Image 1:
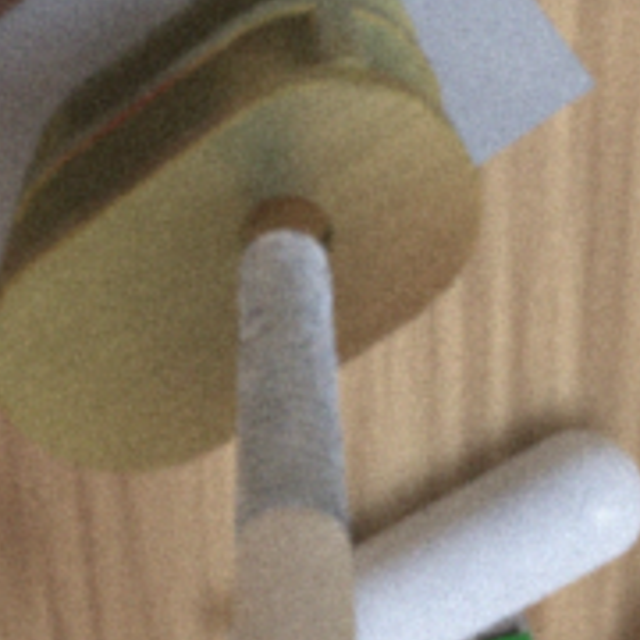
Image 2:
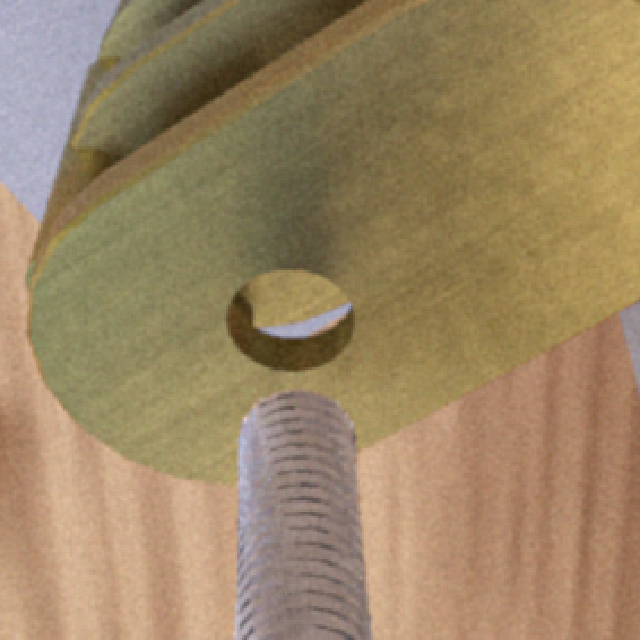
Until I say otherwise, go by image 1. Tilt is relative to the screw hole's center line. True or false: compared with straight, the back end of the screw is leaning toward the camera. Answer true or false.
false
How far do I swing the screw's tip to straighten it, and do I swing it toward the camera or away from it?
4°, away from the camera
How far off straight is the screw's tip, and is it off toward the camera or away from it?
4°, toward the camera
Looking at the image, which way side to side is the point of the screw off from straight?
Right
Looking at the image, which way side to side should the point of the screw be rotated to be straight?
Left
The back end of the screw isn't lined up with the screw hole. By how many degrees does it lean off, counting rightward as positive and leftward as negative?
-3°
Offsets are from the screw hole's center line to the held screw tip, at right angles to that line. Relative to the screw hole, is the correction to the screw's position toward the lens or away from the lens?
Away from the lens
